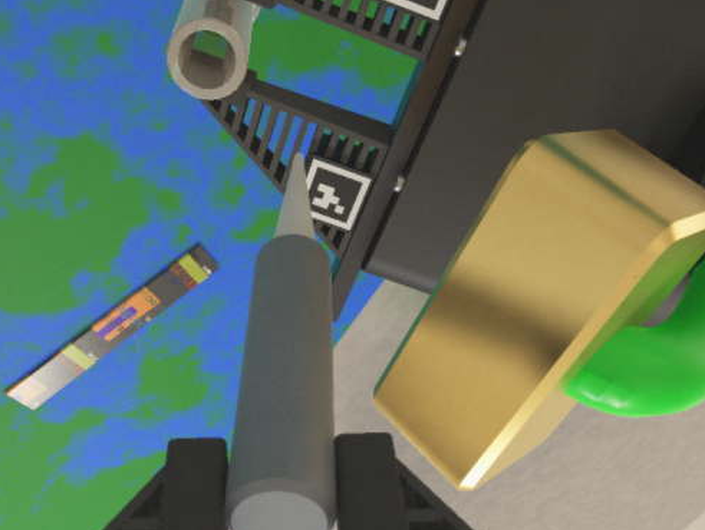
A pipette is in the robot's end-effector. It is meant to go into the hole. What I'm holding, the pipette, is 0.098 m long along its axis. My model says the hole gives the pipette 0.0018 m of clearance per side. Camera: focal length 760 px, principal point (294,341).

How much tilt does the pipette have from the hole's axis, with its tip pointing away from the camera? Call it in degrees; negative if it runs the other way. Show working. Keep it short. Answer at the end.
If it were straight, the pipette would be seen about 25° from end-on
It's seen about 24° from end-on
Its rear end leans 25 - 24 = 1° towards the camera, so its tip points away from the camera
Final answer: 1
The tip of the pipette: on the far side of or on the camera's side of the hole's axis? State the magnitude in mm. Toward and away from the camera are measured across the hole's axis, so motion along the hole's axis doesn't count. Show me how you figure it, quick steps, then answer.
Tip at (298,156), hole at (206,60)
Gap along the axis ≈ 8.5 mm
Pushed straight in, it lands at (298,139)
Its miss has a component of 68.6 px away from the camera
Scale that way ≈ 4.52 px/mm
Offset = 68.6 / 4.52 = 15.2 mm
Final answer: Far side, 15.2 mm
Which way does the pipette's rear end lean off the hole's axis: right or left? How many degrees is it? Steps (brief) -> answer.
Tip at (298,156)
50 mm back along its center line: (291,285)
If it were straight, that would be at (302,288)
The difference has a component of 11.2 px left
At about 6.12 px/mm, that's 11.2 / 6.12 = 1.8 mm
Its rear end leans asin(1.8 / 50) = 2° that way, so its tip points right
Final answer: Left, 2 degrees
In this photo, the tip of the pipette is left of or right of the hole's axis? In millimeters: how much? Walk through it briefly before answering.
Tip at (298,156), hole at (206,60)
Gap along the axis ≈ 8.5 mm
Pushed straight in, it lands at (298,139)
Its miss has a component of 97.9 px right
Scale that way ≈ 4.64 px/mm
Offset = 97.9 / 4.64 = 21.1 mm
Final answer: Right, 21.1 mm
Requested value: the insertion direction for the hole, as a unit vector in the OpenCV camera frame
[-0.01, -0.62, 0.78]
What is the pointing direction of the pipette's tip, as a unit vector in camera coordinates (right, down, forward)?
[0.03, -0.61, 0.79]
